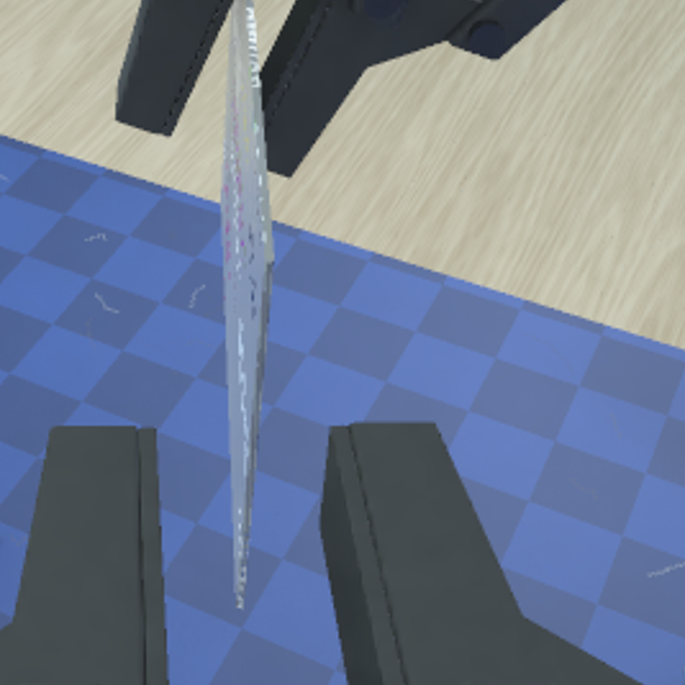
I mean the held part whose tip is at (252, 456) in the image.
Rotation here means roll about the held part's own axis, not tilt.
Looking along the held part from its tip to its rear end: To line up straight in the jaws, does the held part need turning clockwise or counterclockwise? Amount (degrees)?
Clockwise, 20.3 deg
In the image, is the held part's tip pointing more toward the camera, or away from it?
Toward
